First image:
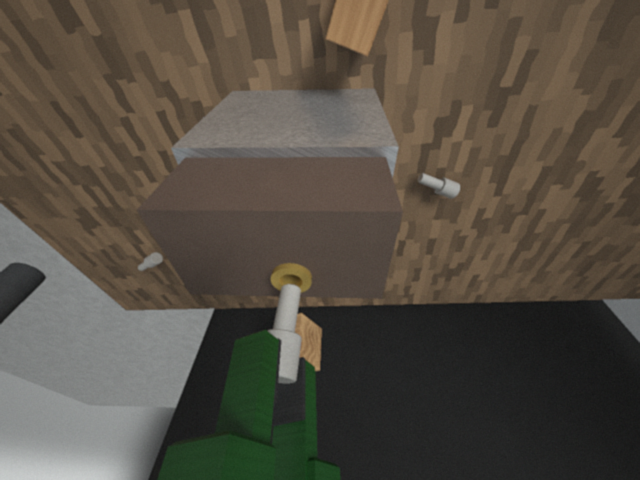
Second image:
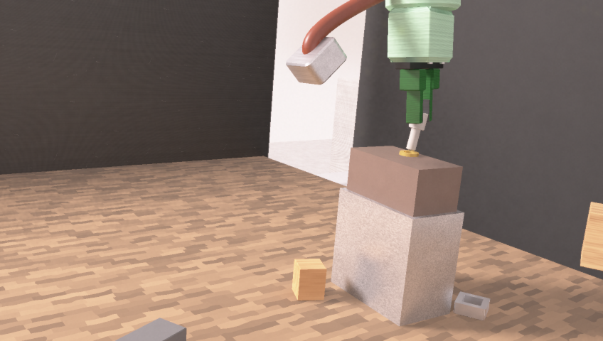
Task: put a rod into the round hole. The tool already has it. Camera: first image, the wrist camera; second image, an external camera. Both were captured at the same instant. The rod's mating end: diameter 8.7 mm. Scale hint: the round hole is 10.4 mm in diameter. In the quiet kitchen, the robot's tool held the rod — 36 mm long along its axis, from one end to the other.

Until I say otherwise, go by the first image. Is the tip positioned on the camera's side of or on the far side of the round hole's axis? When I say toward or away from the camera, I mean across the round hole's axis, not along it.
Far side
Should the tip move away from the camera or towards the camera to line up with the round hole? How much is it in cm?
Towards, 0.16 cm
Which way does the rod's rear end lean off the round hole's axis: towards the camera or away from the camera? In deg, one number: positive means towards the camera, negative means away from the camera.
-8.6
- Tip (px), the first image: (291, 288)
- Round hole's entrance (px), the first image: (291, 281)
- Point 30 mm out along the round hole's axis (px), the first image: (280, 348)
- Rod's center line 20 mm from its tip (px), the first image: (283, 333)
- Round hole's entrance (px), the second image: (409, 152)
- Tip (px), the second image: (410, 149)
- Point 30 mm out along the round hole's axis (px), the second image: (413, 120)
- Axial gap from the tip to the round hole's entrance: 0.22 cm
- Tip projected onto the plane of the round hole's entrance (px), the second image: (410, 151)
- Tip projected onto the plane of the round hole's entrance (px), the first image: (291, 284)
